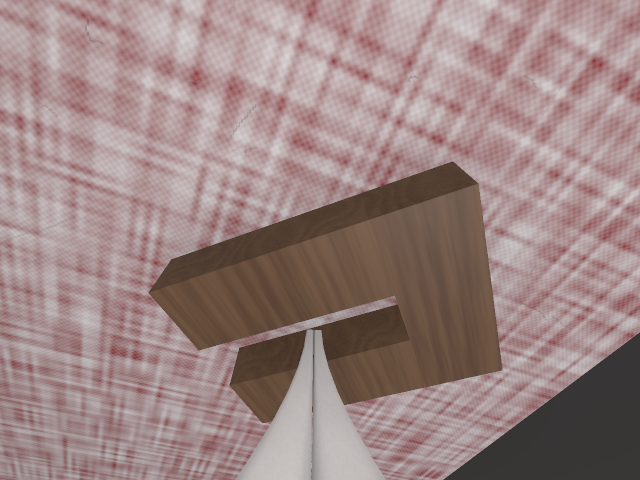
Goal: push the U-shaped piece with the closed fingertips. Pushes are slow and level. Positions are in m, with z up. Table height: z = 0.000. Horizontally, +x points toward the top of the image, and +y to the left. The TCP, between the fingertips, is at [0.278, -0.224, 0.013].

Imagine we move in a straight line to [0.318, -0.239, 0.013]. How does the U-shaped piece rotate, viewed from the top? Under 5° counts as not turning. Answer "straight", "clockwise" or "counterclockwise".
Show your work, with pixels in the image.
The push goes from [313, 336] to [363, 241].
In the image, it goes mostly up.
The center of mass is at [349, 313]. Projected to the push's height, it's at [350, 322].
The push's line passes left of the center of mass.
Pushing up, left of the center of mass, turns it clockwise.
Answer: clockwise
